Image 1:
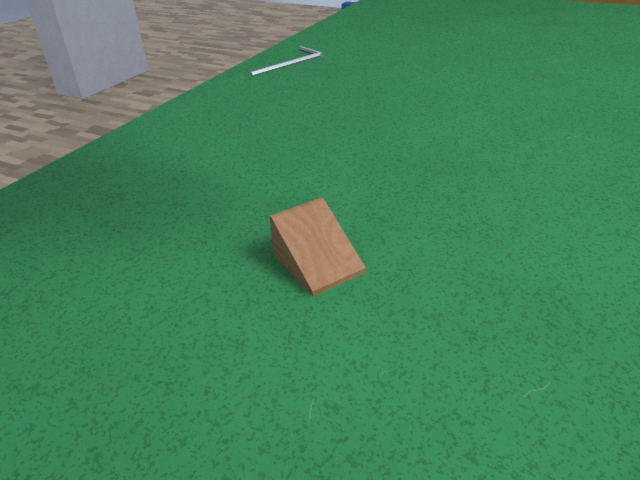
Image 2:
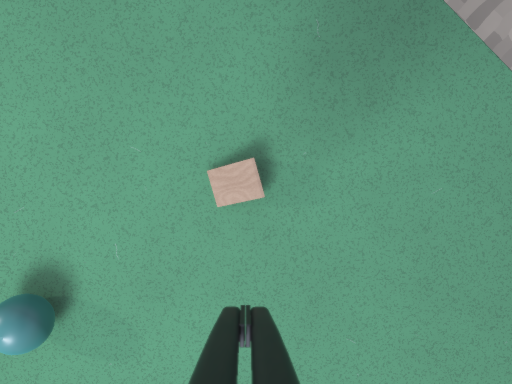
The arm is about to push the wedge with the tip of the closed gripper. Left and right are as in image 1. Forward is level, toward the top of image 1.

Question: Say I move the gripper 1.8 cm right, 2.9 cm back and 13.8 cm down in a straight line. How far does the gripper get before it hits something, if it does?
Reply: About 12.2 cm
